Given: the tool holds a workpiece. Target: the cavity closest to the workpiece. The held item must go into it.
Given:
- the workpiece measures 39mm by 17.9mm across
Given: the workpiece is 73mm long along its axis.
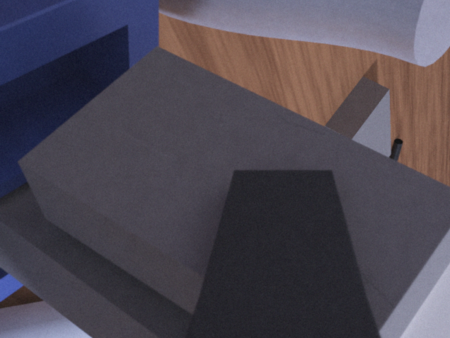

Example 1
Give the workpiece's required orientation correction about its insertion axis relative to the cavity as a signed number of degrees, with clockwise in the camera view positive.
12.2°
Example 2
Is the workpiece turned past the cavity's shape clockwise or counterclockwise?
counterclockwise
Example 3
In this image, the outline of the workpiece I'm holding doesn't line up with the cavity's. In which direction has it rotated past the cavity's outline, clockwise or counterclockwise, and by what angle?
Counterclockwise, 12.2°.
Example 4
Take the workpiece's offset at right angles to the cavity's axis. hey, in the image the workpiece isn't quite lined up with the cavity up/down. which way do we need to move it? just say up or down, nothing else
down
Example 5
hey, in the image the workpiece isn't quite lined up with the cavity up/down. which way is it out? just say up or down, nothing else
up
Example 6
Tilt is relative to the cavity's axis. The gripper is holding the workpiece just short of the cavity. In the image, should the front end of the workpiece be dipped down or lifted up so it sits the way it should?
up
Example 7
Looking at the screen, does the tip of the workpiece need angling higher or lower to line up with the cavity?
Higher
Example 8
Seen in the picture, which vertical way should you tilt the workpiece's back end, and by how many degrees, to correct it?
Down, 1.9°
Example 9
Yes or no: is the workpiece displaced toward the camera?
No
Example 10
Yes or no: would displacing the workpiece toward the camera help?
Yes
